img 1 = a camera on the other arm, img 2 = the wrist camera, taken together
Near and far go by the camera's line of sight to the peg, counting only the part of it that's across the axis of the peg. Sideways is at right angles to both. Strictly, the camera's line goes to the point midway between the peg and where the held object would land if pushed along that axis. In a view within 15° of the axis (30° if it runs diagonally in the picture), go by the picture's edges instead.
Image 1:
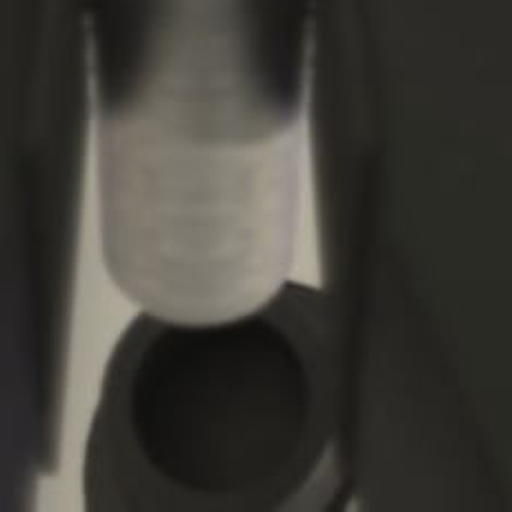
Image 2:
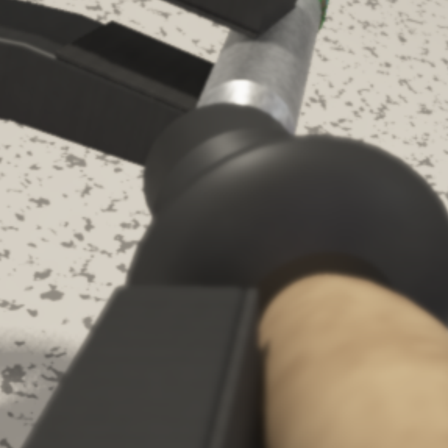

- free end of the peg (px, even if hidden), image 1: (198, 259)
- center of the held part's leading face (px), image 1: (219, 398)
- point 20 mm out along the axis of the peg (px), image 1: (197, 434)
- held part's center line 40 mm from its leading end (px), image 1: (276, 493)
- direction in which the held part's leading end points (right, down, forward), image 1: [-0.11, -0.49, -0.87]
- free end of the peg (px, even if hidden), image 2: (241, 136)
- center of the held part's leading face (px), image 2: (223, 178)
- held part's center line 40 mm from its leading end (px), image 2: (349, 379)
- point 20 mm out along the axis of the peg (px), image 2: (216, 214)
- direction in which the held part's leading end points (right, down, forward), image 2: [-0.38, -0.45, 0.81]
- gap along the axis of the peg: 14.6 mm
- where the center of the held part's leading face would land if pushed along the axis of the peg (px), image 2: (241, 123)
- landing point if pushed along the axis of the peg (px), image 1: (221, 266)
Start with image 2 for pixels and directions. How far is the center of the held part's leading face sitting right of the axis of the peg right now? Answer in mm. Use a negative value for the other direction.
-0.5
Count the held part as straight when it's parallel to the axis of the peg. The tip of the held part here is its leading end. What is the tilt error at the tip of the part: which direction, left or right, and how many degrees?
Left, 19°
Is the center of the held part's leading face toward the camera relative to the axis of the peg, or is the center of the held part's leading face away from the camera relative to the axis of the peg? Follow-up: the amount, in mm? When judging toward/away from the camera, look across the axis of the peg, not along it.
toward, 1.4 mm
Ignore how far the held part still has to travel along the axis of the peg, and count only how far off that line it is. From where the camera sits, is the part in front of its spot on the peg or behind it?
in front
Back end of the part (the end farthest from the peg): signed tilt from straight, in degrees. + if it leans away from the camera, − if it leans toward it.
-8°
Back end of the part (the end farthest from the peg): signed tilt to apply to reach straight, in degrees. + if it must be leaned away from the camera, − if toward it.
8°
